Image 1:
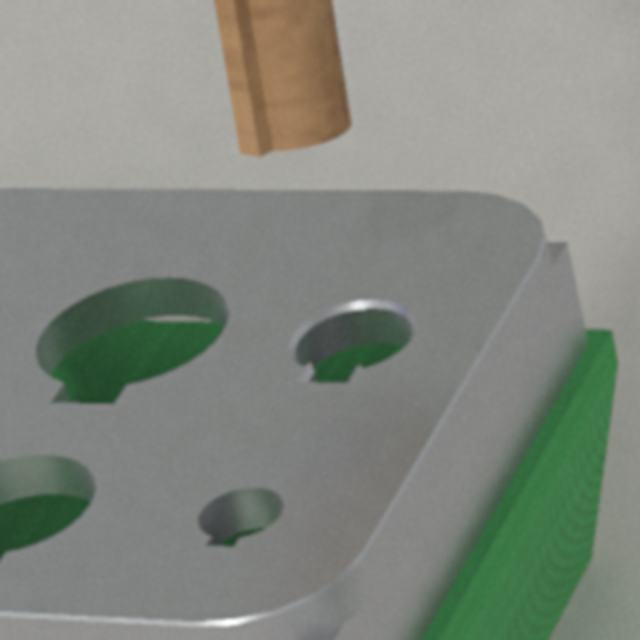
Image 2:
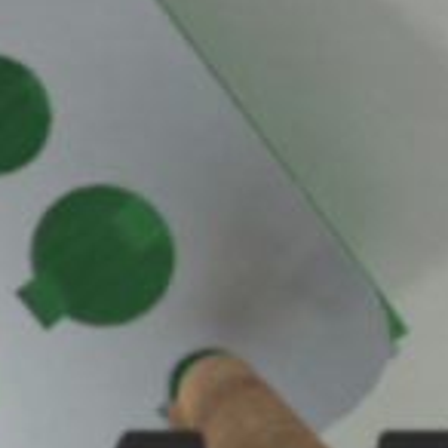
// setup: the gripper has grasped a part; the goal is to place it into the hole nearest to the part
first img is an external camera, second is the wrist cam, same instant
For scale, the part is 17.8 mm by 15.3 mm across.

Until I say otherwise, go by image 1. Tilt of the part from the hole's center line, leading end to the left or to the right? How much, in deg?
Left, 4 deg
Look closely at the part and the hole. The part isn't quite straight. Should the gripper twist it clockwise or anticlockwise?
anticlockwise
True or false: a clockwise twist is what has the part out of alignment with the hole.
True
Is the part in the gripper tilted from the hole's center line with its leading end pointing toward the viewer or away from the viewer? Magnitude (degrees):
Toward, 9 deg
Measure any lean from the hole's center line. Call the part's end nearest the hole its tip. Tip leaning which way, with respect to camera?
Toward the camera.
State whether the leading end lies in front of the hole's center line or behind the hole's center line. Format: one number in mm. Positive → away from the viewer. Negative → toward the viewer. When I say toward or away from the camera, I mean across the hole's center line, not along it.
8
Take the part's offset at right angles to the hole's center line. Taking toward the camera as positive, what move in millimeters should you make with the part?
8 mm
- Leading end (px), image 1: (299, 130)
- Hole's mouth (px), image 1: (352, 336)
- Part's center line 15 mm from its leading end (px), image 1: (282, 31)
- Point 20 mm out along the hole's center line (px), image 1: (323, 219)
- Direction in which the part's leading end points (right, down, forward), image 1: [0.16, 0.88, 0.44]
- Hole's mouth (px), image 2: (210, 391)
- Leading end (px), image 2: (220, 396)
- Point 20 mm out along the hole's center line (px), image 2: (206, 420)
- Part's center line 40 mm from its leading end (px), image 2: (250, 444)
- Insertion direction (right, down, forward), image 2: [-0.04, -0.15, 0.99]
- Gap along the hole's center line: 30 mm
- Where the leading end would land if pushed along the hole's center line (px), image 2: (224, 355)
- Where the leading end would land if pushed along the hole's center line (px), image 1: (342, 309)
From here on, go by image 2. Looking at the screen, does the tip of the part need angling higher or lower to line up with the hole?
Higher
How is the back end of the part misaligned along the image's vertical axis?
Tilted up
